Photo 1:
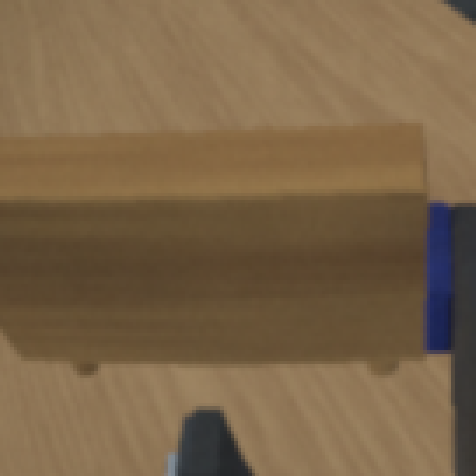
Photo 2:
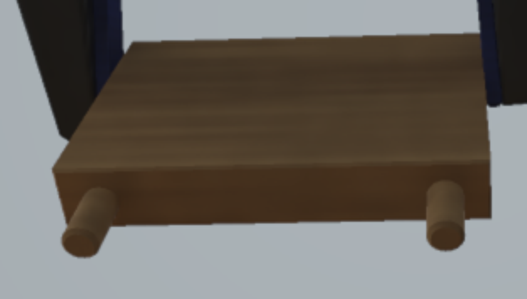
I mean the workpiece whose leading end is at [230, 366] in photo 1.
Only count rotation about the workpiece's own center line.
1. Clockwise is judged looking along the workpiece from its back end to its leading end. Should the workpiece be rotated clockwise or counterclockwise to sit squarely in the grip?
clockwise

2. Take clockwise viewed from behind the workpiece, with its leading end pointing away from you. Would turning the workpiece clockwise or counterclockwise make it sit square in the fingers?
clockwise

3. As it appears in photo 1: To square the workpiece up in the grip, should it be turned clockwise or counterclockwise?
clockwise

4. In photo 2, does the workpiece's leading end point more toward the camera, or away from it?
toward

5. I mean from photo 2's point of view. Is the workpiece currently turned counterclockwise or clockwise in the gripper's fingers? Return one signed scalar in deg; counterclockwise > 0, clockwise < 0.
-4
